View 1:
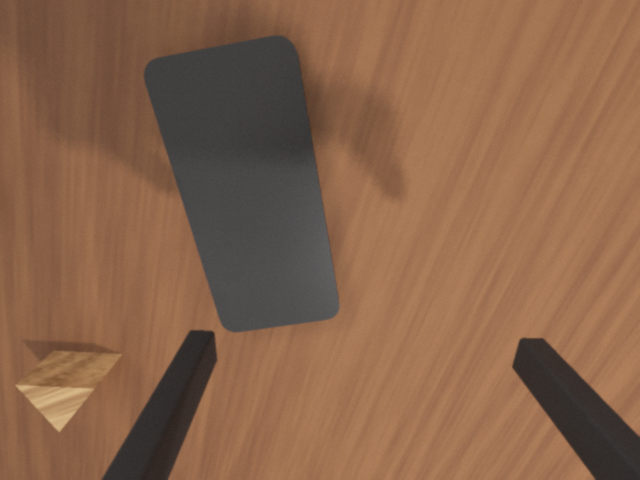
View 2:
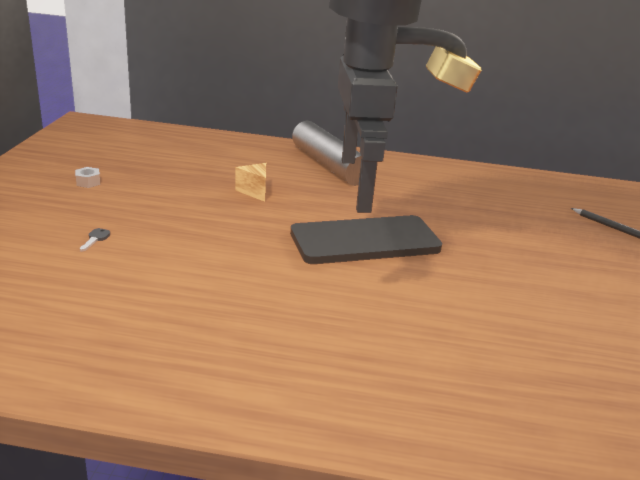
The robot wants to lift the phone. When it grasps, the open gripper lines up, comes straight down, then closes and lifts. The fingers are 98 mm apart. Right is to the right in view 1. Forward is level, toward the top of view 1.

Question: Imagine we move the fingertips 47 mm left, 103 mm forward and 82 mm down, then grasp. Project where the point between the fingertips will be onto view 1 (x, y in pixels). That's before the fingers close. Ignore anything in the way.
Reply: (248, 40)

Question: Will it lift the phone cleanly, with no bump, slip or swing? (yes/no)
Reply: no
